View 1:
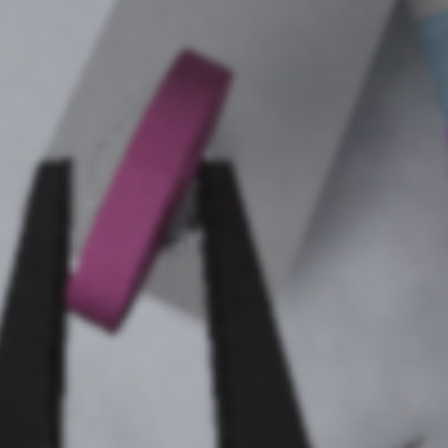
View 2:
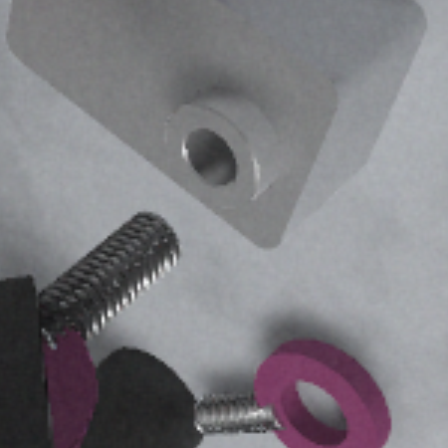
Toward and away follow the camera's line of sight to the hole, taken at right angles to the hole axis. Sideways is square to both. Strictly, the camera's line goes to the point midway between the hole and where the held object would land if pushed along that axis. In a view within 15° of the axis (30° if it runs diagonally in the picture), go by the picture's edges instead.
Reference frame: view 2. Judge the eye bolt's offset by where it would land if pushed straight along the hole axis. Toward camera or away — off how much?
6.0 mm toward the camera.
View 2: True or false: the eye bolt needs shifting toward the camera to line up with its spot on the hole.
False
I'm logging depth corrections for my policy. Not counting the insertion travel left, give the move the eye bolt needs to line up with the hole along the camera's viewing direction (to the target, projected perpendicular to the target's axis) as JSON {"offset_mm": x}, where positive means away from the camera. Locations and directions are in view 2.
{"offset_mm": 6.0}
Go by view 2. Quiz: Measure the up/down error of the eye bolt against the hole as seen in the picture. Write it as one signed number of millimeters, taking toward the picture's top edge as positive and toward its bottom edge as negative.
-4.8 mm
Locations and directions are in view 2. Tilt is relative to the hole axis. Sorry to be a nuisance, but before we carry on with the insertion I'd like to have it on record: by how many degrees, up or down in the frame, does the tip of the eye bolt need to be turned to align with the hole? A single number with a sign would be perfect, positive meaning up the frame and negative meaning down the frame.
-1.8°
